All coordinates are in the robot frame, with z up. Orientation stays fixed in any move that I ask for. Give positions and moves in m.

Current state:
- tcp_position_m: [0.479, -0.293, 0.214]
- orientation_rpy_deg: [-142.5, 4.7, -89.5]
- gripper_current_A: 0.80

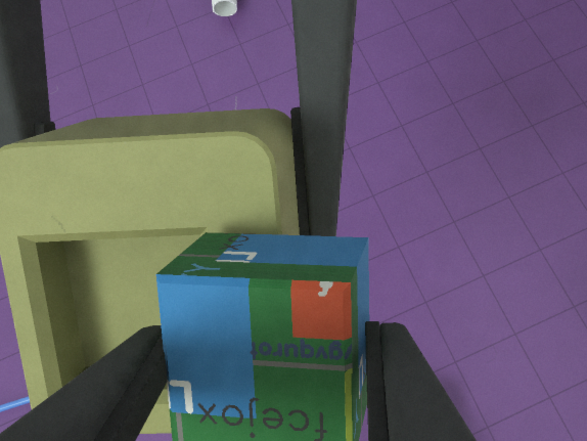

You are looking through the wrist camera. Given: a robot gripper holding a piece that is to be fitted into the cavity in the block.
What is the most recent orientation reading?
[-142.5, 4.7, -89.5]

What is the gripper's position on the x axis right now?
0.479
